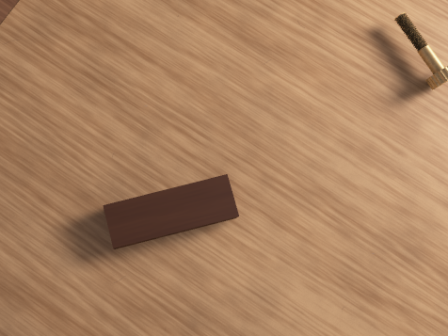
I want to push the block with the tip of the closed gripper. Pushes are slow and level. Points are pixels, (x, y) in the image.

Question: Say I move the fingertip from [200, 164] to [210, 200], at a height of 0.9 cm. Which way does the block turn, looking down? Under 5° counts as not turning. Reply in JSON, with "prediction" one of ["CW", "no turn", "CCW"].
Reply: {"prediction": "CW"}
